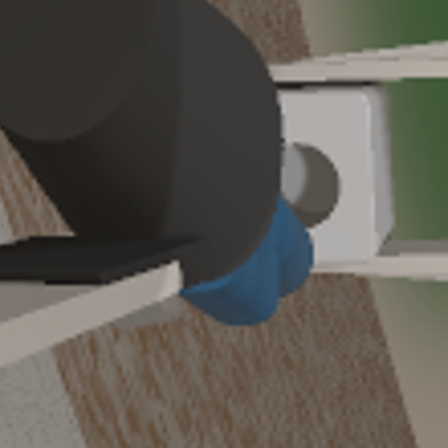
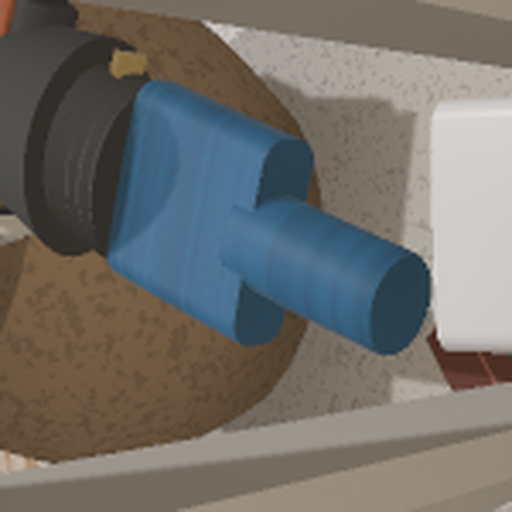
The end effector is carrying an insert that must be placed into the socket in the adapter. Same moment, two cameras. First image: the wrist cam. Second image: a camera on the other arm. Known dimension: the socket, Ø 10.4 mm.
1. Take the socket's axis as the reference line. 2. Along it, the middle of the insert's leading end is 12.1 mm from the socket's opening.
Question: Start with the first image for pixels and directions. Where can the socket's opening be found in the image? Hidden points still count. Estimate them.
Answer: x=297, y=186

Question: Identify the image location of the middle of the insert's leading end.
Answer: x=271, y=255

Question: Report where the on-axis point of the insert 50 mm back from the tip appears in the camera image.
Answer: x=172, y=149

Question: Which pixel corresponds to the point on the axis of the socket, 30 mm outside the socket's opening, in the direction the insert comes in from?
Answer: x=260, y=215

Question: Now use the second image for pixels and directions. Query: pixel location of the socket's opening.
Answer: x=487, y=233

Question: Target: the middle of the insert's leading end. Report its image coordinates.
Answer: x=401, y=305

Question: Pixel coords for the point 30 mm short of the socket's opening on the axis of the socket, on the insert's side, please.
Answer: x=256, y=235

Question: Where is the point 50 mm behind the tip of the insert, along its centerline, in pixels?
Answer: x=99, y=153

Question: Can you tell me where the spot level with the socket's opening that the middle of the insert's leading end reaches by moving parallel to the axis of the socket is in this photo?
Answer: x=501, y=306

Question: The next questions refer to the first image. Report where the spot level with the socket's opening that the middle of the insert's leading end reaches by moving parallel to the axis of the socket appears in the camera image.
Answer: x=285, y=241

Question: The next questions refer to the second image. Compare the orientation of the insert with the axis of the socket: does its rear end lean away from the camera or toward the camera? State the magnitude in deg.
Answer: 0 degrees

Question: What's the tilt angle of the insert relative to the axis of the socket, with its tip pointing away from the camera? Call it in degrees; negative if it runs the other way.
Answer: 0

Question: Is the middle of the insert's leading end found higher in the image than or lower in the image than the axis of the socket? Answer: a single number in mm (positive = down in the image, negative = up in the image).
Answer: 6

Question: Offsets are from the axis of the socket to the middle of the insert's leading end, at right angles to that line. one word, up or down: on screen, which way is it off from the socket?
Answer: down

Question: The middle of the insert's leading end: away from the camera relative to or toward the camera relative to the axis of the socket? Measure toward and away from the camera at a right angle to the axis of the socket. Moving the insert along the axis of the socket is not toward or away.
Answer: Away

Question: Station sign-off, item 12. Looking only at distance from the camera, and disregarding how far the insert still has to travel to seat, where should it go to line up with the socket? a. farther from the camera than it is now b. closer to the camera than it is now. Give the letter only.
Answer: b

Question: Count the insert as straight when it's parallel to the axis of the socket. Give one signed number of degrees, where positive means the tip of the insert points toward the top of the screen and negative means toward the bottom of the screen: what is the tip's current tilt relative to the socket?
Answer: -18

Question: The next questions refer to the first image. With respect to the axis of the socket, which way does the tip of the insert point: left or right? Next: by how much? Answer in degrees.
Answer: Right, 1 degree

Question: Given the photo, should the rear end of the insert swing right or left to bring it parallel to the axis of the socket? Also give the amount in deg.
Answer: Right, 1 degree
